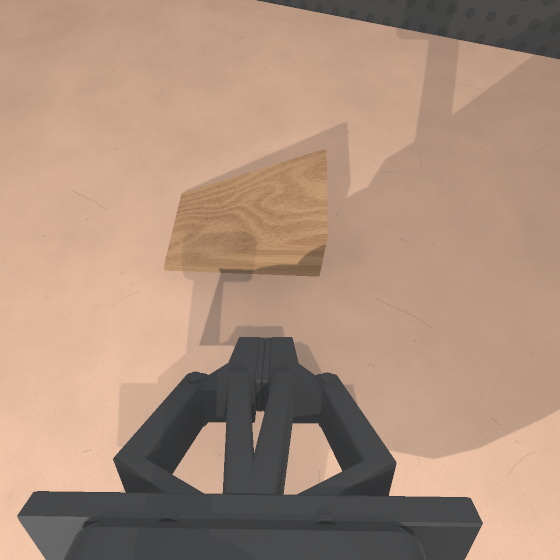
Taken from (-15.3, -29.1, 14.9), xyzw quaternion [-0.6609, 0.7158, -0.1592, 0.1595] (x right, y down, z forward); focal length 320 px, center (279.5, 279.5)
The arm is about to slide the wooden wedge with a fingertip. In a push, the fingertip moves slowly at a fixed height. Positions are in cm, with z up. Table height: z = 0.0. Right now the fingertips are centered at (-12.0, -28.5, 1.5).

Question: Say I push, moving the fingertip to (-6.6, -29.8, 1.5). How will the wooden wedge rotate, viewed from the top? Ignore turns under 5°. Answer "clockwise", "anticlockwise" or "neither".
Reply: anticlockwise

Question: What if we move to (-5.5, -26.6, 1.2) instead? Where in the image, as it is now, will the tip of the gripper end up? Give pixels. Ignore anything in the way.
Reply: (222, 230)

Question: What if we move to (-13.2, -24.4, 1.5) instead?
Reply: (165, 388)

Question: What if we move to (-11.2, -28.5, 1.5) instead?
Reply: (265, 332)
